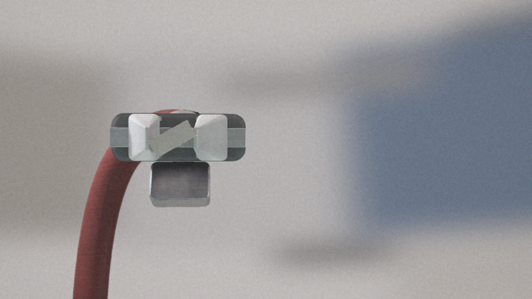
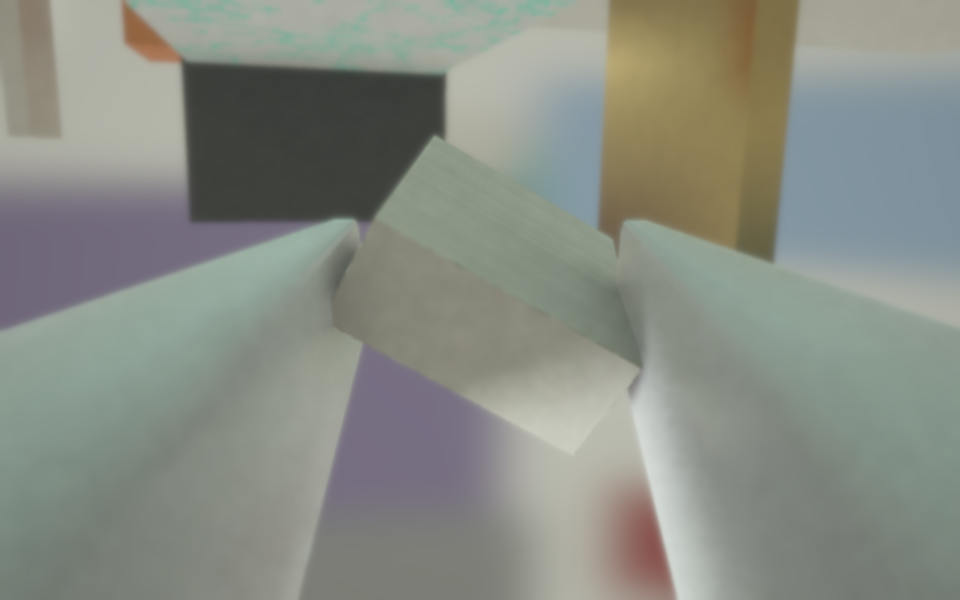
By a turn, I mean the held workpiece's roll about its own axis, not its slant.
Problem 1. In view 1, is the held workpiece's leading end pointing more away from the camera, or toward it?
Toward
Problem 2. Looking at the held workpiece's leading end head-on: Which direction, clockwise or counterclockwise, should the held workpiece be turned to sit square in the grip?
Clockwise
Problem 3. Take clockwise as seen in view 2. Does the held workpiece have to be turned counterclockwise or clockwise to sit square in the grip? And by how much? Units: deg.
Counterclockwise, 30°
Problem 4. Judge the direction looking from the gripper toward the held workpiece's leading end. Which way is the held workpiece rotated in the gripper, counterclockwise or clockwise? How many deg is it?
Clockwise, 30°
